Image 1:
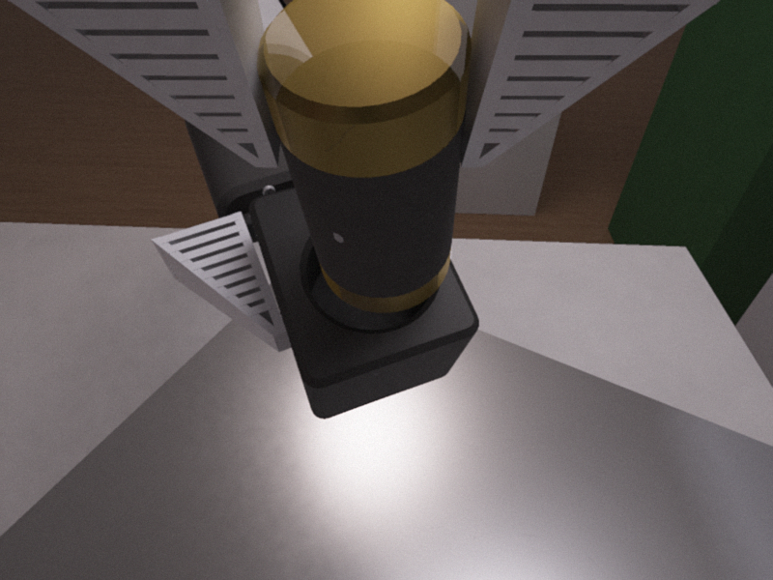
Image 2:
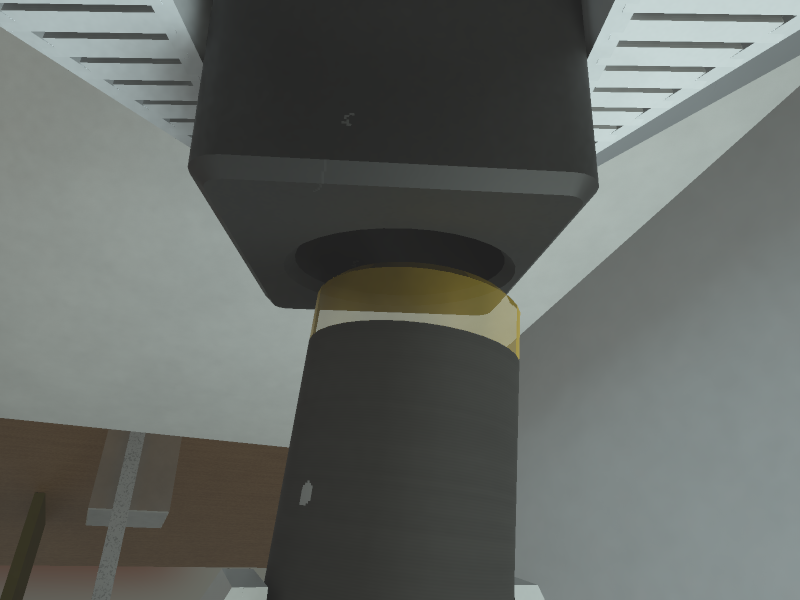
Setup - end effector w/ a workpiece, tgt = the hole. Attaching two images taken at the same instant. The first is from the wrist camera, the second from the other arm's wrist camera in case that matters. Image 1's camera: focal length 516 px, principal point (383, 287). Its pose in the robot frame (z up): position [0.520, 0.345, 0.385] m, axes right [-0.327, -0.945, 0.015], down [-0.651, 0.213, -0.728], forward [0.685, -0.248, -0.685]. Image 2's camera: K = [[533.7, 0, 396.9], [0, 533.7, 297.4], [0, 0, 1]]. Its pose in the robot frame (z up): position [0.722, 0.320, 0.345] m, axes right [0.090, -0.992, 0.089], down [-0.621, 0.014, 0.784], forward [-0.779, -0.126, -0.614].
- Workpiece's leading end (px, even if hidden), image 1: (385, 257)
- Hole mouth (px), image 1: (371, 266)
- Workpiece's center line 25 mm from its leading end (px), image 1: (380, 209)
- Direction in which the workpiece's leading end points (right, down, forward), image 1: [0.06, 0.47, 0.88]
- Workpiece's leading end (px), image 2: (418, 303)
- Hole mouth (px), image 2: (399, 274)
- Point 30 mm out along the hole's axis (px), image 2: (395, 426)
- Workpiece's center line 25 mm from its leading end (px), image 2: (405, 427)
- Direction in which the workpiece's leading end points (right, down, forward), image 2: [0.11, -0.91, 0.39]
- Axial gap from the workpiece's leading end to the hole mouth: 5.6 mm
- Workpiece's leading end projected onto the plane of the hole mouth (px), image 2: (418, 277)
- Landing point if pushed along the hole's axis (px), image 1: (384, 265)
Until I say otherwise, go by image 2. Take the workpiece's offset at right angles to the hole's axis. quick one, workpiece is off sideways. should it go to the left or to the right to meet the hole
to the left
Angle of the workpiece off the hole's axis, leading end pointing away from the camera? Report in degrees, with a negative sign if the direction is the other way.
7
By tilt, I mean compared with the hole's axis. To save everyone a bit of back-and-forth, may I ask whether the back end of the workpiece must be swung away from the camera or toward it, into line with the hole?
Away
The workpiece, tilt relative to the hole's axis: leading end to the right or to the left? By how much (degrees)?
5 degrees right
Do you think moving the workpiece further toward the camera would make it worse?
No
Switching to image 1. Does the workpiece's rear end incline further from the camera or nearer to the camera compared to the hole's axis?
Further
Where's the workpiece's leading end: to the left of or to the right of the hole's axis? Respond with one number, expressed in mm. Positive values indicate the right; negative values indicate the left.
4.1
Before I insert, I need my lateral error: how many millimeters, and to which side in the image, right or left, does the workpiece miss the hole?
4.1 mm, right
